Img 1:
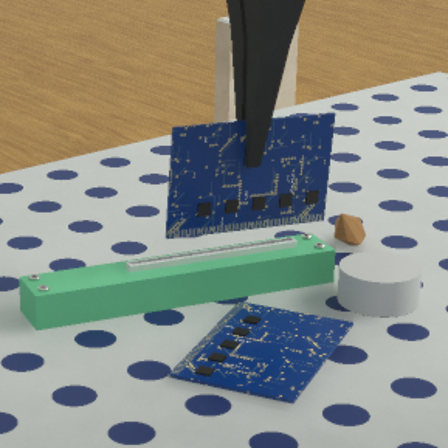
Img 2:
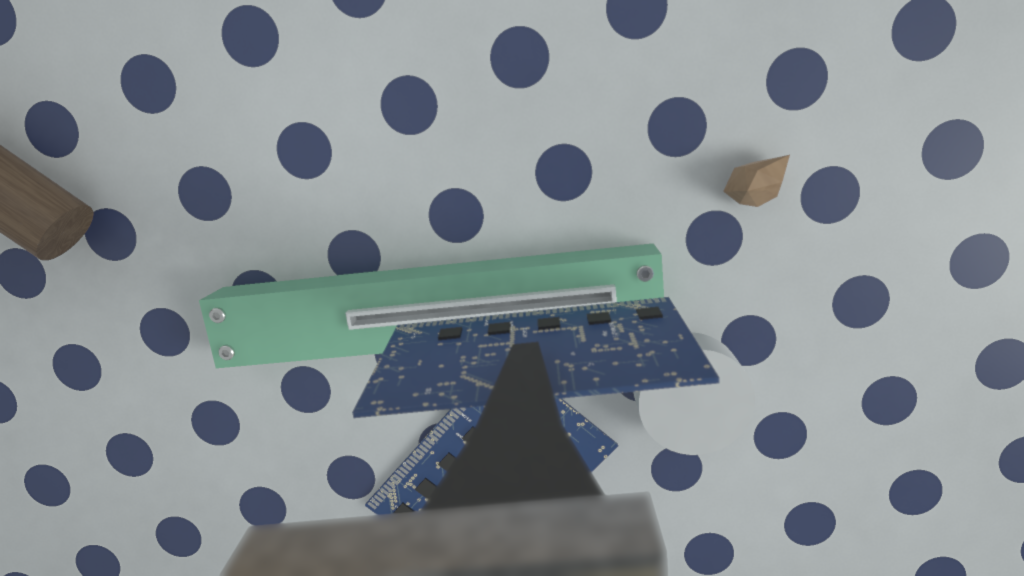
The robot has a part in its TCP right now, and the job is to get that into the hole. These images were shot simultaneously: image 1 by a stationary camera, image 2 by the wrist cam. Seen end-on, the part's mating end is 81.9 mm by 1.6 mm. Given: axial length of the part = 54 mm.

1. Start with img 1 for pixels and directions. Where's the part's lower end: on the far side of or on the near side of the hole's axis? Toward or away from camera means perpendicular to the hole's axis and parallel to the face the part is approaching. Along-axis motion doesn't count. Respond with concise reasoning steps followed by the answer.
Img 1: leading end at (245, 229), hole at (212, 250)
Img 2: leading end at (531, 313), hole at (479, 309)
Let g be the gap along the axis, d the offset away from img 1's camera, and s the offset to the right in img 1
s ≈ 15.3 mm
In img 1 it looks 10.5 mm out along the axis: 0.93 g + 0.37 d = 10.5
In img 2 it looks -4.1 mm out along the axis: 0.31 g - 0.95 d = -4.1
Solving: g = 8.5 mm, d = 7.1 mm
Final answer: far side

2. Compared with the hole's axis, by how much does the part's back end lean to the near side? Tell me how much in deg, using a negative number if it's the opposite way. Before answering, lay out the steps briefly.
If it were straight, the part would be seen about 69° from end-on
It's seen about 67° from end-on
Its back end leans 69 - 67 = 2° to the near side, so its leading end points to the far side
Final answer: 2

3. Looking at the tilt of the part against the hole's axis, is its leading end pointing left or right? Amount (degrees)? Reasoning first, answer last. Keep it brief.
Leading end at (245, 229)
20 mm back along its center line: (249, 189)
If it were straight, that would be at (247, 189)
The difference has a component of 2.1 px right
At about 2.16 px/mm, that's 2.1 / 2.16 = 1.0 mm
Its back end leans asin(1.0 / 20) = 3° that way, so its leading end points left
Final answer: left, 3°

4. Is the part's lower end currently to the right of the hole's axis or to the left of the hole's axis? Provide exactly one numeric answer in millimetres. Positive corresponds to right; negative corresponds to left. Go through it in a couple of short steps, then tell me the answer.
Leading end at (245, 229), hole at (212, 250)
Gap along the axis ≈ 8.6 mm
Pushed straight in, it lands at (245, 246)
Its miss has a component of 32.6 px right
Scale that way ≈ 2.14 px/mm
Offset = 32.6 / 2.14 = 15.2 mm
Final answer: 15.2
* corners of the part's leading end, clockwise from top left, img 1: (168, 237), (318, 220), (320, 221), (170, 239)
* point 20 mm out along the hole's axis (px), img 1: (213, 210)
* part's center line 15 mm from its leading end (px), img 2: (531, 331)
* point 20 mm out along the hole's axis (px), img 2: (471, 329)
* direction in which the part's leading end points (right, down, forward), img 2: [0.02, -0.31, 0.95]
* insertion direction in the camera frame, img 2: [0.06, -0.26, 0.96]
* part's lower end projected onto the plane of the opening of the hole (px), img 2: (532, 304)

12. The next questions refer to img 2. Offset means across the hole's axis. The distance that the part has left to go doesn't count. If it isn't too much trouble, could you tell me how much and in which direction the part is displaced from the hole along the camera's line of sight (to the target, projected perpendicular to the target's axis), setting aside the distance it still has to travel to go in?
5.2 mm toward the camera

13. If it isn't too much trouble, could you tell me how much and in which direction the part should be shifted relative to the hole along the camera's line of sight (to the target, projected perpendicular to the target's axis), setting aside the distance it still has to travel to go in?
5.2 mm away from the camera

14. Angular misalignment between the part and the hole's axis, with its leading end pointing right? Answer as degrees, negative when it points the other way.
-3

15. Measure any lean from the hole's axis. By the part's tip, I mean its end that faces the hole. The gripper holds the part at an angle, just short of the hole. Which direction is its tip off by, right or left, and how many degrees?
Left, 3 degrees
